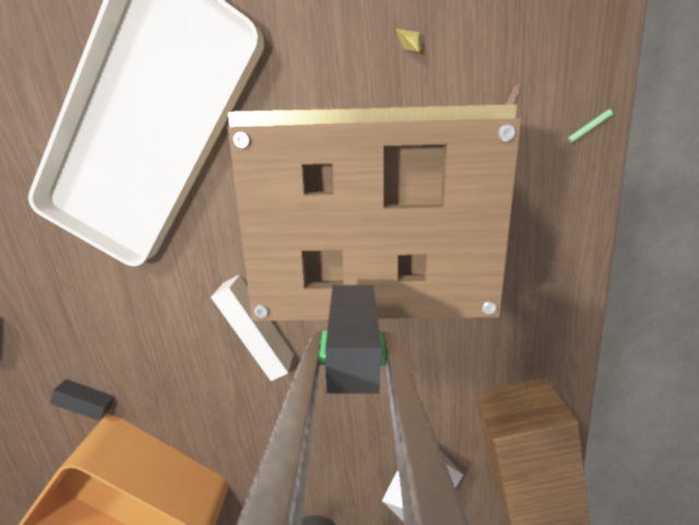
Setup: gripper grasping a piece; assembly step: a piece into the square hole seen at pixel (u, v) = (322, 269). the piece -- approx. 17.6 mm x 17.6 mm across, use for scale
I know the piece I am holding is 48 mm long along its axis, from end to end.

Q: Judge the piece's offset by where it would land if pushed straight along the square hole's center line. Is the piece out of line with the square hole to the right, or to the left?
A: right

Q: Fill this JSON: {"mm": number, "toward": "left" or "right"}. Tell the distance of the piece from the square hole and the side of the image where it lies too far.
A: {"mm": 16, "toward": "right"}

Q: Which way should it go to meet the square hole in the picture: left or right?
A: Left

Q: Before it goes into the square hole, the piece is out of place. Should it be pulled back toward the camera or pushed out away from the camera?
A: Pulled back

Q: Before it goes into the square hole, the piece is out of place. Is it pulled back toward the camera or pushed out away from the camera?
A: Pushed out

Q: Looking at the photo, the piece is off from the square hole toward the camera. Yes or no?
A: No
